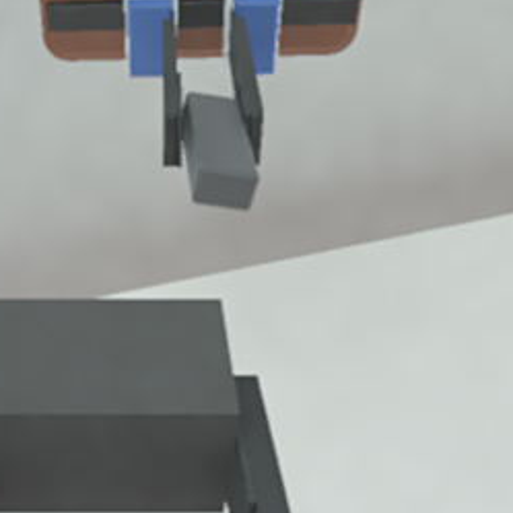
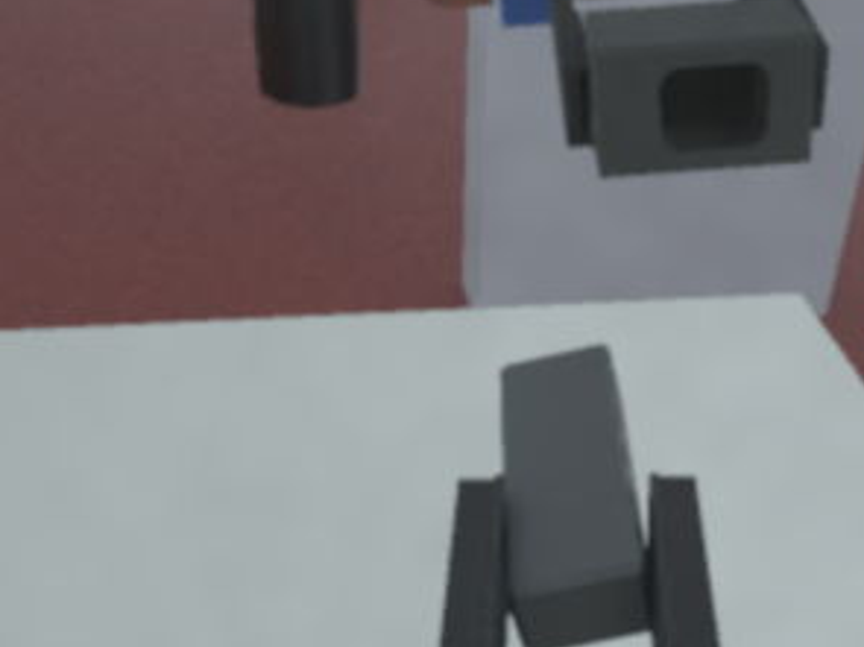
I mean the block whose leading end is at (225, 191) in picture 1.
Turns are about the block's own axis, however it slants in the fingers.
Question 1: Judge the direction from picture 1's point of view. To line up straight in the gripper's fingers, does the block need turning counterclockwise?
Yes
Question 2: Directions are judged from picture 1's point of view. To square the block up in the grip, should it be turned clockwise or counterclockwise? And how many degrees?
Counterclockwise, 11.9°
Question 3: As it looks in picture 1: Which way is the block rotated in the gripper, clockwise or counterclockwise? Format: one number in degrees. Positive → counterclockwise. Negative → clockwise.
-11.9
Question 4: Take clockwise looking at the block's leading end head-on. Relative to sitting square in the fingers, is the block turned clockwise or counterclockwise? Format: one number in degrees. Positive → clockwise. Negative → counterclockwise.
+11.9
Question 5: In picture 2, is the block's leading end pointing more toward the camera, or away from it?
Away
